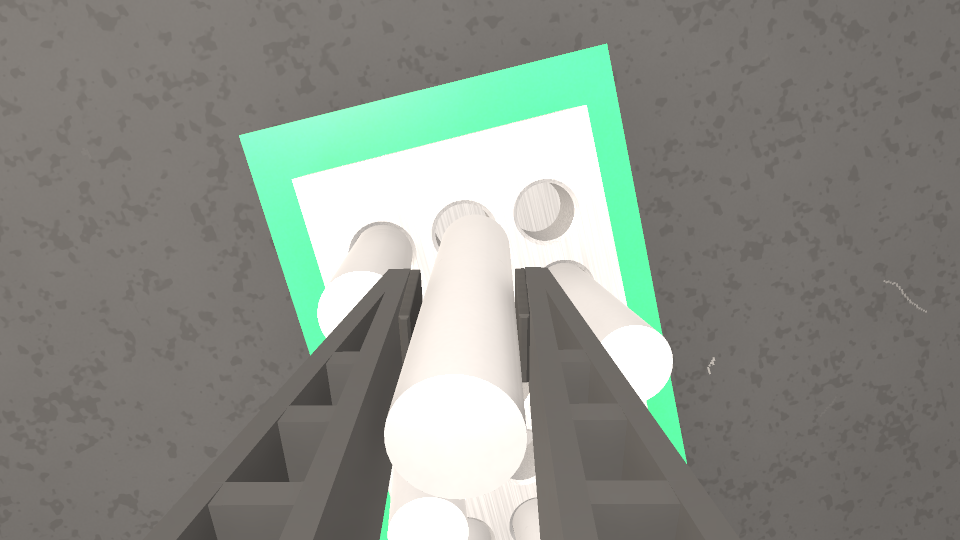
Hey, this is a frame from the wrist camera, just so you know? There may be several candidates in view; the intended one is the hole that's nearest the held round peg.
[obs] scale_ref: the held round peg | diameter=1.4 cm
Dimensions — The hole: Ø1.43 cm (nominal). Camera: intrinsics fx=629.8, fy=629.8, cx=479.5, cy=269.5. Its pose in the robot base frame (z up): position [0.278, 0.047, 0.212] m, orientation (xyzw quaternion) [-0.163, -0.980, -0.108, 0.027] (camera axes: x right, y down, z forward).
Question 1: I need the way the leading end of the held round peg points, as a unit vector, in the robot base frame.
[-0.13, -0.06, -0.99]

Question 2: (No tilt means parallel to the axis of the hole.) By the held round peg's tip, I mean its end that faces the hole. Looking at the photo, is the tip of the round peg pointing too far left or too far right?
It's pointing too far right.

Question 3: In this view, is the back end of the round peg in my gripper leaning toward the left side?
Yes

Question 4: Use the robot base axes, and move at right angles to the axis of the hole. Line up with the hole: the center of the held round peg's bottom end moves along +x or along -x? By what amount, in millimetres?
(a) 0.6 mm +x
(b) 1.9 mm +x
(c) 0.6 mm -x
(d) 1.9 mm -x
a

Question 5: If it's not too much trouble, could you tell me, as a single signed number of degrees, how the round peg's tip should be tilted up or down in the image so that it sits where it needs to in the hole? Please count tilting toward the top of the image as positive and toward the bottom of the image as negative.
-5.8°

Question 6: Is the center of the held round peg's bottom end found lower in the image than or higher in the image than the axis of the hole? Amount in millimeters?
Higher, 0.6 mm

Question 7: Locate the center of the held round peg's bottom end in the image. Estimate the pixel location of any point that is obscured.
[475, 248]

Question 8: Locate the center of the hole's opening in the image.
[465, 233]

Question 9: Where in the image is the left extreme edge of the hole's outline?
[435, 233]

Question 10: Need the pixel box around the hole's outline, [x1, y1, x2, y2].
[435, 204, 494, 262]

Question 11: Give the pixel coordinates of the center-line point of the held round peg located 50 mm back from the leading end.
[464, 352]

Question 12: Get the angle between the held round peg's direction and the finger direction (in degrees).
8.3 deg

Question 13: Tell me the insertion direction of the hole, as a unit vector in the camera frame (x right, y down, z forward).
[-0.09, -0.20, 0.98]

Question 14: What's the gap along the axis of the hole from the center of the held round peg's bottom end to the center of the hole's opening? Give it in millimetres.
Hard to tell from nearly end-on: roughly 15 to 32 mm. A side view would settle it.

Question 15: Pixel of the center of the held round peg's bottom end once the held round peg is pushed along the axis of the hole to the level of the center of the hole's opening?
[466, 231]
